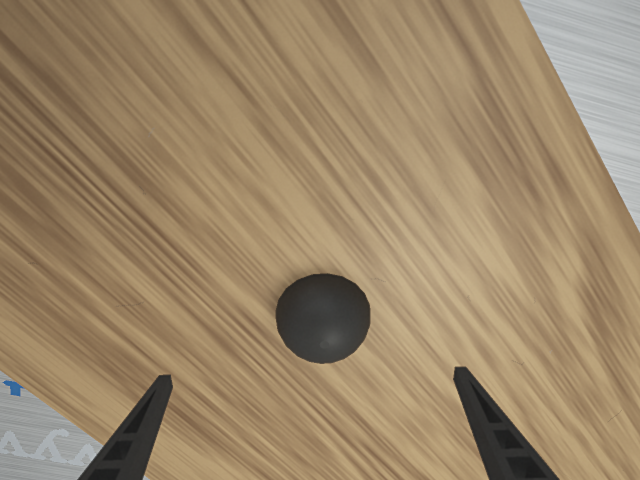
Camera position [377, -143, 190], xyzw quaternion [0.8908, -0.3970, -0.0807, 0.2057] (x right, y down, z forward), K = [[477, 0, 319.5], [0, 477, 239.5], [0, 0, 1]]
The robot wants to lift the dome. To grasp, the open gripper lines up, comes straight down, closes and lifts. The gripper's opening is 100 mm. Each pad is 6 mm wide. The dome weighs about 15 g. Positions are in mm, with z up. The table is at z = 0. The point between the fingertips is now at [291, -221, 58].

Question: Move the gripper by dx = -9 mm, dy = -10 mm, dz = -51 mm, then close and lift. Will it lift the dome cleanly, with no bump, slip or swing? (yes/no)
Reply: yes

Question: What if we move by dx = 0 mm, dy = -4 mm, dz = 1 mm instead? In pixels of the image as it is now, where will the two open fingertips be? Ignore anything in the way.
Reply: [181, 389] and [462, 381]

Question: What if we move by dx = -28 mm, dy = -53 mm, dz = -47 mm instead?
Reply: [252, 402] and [454, 397]

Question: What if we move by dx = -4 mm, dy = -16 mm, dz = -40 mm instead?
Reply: [220, 341] and [445, 335]

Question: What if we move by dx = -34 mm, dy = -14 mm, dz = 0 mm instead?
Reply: [151, 451] and [410, 443]

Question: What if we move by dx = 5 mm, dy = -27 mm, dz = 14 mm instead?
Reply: [236, 439] and [527, 431]

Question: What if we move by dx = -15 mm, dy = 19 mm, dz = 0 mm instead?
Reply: [102, 377] and [386, 370]

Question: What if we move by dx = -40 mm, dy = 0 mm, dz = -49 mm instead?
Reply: [149, 358] and [361, 352]
